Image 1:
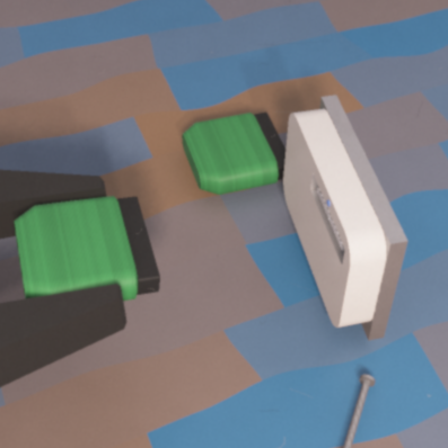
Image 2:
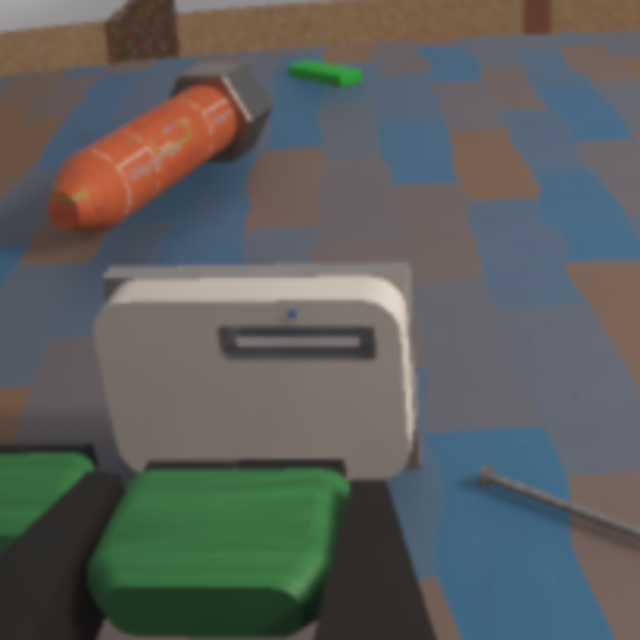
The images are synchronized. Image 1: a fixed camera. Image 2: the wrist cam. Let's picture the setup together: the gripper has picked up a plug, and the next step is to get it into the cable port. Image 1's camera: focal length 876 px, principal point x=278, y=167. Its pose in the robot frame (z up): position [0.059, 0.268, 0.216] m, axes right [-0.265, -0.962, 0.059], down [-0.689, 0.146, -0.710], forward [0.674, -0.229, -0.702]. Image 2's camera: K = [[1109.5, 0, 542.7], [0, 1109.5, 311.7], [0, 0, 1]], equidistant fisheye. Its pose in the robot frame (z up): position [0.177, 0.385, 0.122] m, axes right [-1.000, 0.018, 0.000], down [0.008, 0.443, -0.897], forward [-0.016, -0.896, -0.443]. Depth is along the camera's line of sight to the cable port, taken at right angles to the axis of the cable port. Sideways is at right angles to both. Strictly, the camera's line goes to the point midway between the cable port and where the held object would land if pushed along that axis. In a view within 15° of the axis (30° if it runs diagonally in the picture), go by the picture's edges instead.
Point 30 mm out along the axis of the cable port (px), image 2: x=265, y=425
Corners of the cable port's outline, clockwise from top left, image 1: x=312, y=172, x=345, y=249, x=342, y=266, x=310, y=189
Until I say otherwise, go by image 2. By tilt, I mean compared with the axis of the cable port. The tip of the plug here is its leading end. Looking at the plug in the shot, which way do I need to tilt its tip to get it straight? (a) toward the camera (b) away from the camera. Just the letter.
a
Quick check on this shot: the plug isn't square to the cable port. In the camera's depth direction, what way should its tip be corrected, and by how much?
Toward the camera, 6°
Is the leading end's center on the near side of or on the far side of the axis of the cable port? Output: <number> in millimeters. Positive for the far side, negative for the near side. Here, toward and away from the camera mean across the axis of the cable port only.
-6
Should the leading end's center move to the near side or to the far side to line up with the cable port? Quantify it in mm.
Far side, 6 mm
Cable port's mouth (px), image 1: x=326, y=217
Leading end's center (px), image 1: x=147, y=242
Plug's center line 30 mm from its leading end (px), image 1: x=36, y=258
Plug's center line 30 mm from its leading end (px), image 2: x=208, y=592
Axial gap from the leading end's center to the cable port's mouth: 54 mm
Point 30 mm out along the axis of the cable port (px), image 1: x=228, y=234
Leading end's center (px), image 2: x=246, y=478
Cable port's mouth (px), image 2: x=296, y=343
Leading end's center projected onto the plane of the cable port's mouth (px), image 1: x=331, y=211
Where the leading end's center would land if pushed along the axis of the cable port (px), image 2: x=305, y=318
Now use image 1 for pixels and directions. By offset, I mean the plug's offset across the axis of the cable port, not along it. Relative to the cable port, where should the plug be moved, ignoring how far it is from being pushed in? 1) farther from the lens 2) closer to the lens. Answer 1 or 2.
1
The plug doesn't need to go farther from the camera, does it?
Yes, it does.
